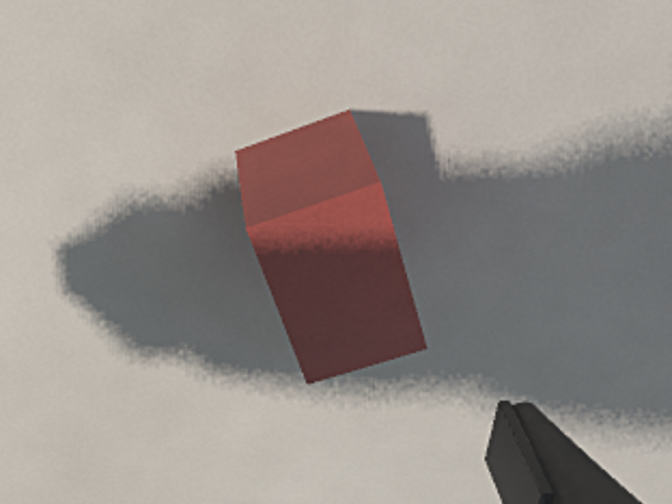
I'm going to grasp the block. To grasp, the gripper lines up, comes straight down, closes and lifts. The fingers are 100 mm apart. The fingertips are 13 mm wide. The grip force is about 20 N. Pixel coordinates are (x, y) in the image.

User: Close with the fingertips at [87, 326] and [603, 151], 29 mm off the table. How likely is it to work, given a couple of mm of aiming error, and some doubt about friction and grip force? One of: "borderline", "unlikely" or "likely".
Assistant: likely
